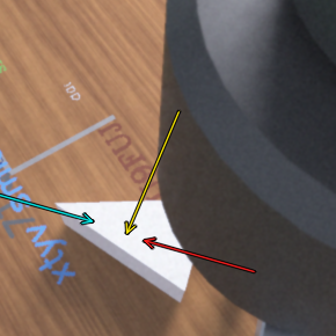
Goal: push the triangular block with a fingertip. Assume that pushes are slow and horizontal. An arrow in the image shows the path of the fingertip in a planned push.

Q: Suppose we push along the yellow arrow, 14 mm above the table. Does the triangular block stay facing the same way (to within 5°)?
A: No
